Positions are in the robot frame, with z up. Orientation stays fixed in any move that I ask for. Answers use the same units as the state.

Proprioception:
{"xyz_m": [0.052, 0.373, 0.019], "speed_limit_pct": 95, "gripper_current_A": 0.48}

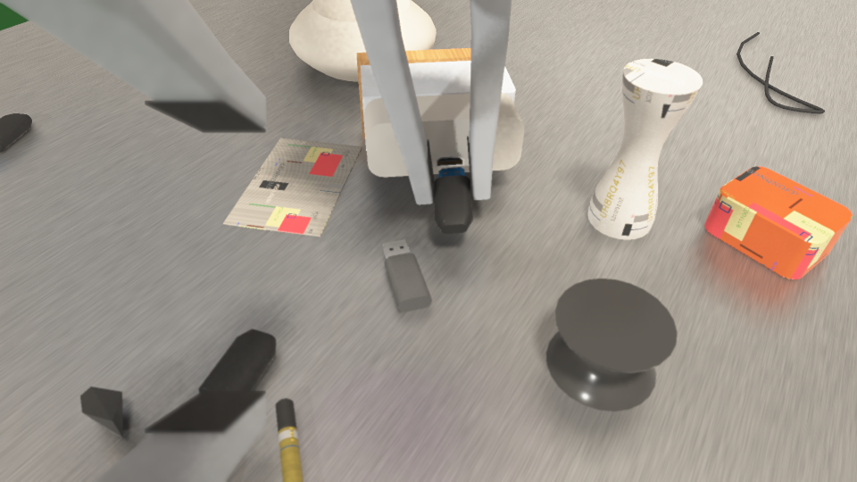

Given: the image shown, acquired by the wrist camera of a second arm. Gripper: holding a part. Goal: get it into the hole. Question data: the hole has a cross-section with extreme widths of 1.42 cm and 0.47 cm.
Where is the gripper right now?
[0.052, 0.373, 0.019]
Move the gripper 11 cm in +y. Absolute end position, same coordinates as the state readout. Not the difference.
[0.052, 0.483, 0.019]
